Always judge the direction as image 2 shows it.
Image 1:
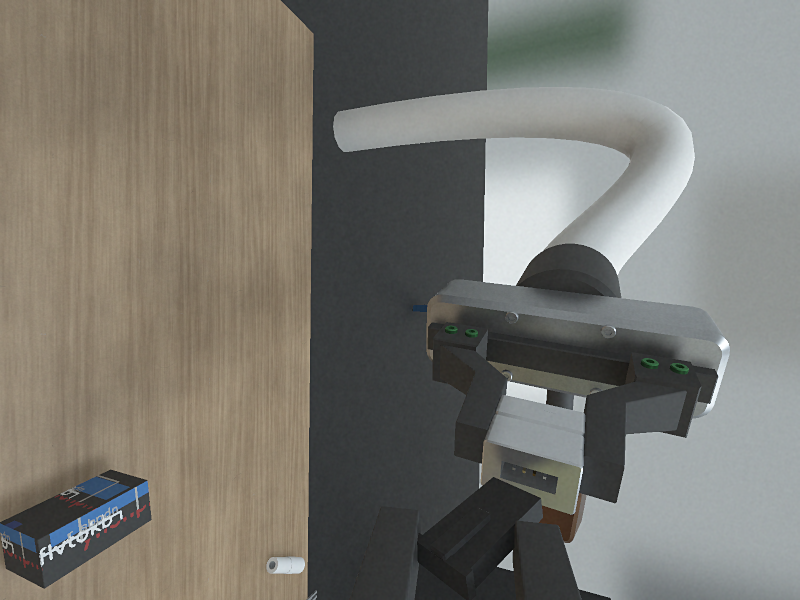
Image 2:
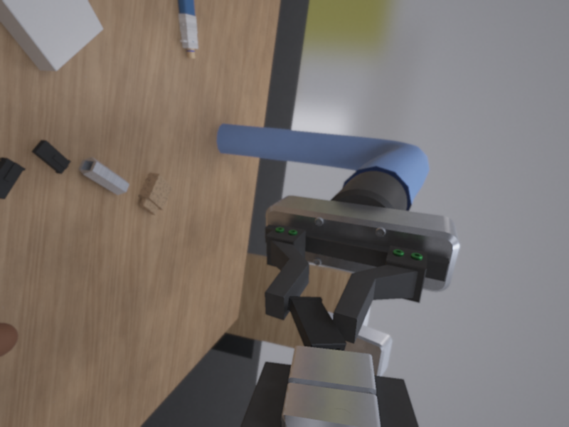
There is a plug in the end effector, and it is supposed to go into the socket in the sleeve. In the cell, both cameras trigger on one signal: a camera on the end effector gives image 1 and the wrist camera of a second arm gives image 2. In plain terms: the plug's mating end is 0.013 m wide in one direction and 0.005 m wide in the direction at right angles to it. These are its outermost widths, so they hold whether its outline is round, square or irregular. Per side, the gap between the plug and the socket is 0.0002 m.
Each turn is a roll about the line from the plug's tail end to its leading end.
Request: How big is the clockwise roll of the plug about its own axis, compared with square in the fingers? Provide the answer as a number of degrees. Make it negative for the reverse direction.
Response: 10.2
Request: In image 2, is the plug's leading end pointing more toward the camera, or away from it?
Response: Toward
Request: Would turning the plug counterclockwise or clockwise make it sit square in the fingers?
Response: Counterclockwise
